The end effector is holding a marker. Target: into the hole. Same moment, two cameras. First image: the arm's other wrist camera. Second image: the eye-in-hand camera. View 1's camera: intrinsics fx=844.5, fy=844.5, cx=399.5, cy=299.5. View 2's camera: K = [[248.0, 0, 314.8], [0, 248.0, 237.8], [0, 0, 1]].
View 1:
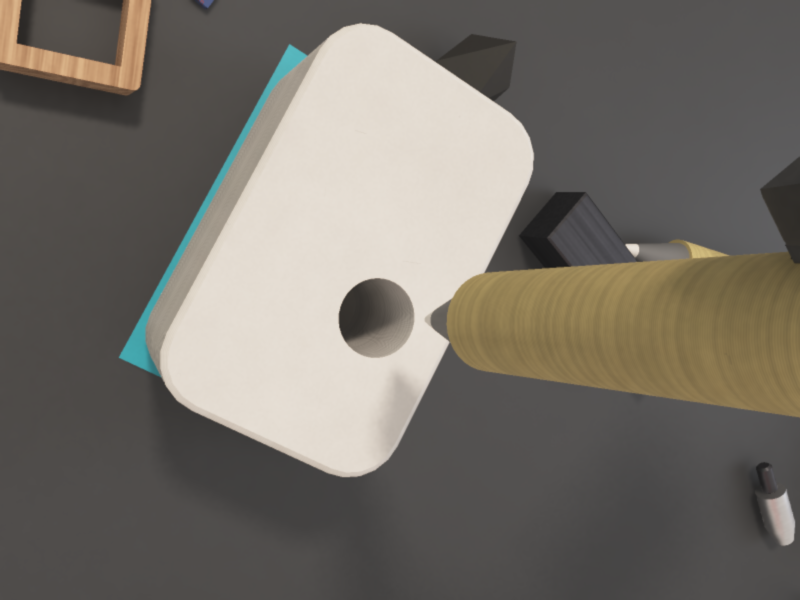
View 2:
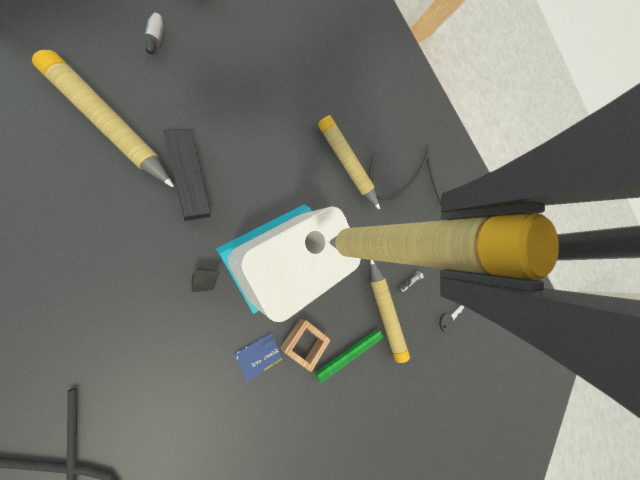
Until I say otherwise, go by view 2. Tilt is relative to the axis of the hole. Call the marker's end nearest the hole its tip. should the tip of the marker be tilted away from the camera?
no
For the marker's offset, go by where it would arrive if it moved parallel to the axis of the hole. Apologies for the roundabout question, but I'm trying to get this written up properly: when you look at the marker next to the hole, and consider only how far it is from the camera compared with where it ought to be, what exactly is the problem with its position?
It's too close to the camera
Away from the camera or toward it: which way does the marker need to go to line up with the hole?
away
